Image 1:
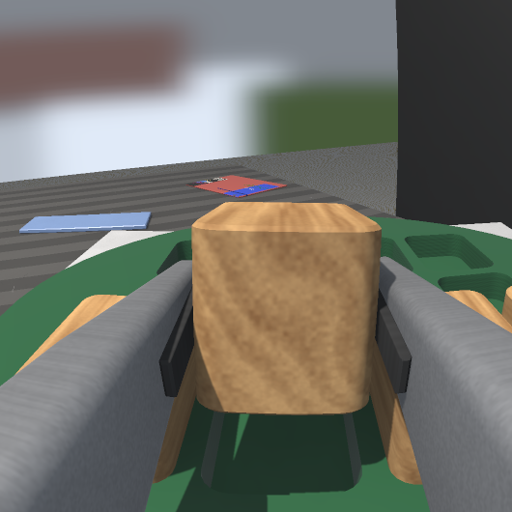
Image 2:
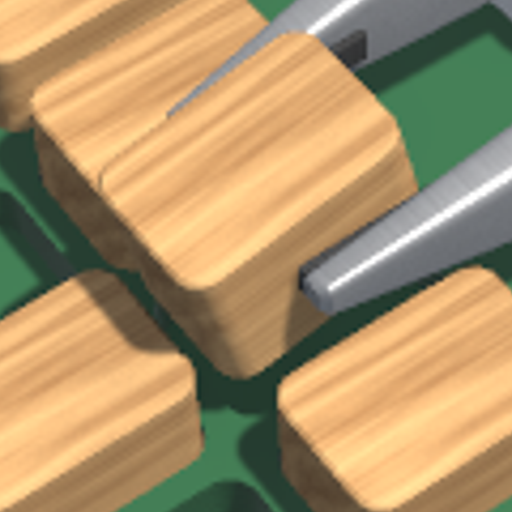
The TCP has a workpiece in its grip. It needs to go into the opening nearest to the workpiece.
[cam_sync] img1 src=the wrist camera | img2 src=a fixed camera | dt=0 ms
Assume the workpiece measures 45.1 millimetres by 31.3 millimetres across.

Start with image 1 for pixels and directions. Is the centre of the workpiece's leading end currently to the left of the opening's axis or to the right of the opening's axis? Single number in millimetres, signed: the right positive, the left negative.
+0.2

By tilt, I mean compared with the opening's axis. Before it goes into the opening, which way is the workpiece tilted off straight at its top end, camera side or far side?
Far side

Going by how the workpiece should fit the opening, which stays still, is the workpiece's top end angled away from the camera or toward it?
The top end is angled 10 degrees away from the camera.

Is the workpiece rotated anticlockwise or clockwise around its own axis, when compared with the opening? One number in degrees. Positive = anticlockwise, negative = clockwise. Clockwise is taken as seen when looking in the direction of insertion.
+1

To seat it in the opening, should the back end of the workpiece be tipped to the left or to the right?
left

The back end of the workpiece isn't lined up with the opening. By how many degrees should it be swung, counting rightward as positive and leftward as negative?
-2°

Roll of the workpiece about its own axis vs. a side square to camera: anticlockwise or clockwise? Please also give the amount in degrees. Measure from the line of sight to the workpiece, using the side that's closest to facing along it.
1° anticlockwise

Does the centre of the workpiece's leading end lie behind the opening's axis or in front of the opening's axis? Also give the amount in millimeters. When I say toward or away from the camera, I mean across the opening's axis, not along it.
1.9 mm behind

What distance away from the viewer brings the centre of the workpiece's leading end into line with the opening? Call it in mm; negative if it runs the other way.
-1.9
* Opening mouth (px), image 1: [282, 418]
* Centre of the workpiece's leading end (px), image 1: [282, 361]
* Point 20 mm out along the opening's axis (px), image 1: [281, 350]
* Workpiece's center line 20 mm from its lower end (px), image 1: [284, 275]
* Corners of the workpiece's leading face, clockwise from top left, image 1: [226, 324], [337, 326], [368, 413], [196, 410]
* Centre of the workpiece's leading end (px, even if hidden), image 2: [287, 253]
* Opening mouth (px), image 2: [300, 298]
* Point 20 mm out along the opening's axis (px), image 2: [295, 235]
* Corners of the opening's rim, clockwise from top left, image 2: [140, 302], [352, 173], [460, 294], [245, 429]
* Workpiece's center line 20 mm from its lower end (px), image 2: [263, 195]
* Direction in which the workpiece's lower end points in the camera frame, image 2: [0.18, 0.46, 0.87]
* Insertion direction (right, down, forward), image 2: [0.02, 0.53, 0.85]
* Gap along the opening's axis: 15.7 mm
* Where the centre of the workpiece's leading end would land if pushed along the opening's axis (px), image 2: [291, 303]
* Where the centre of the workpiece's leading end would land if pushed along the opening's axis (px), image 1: [283, 413]

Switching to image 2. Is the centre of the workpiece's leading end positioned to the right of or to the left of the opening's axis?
Left
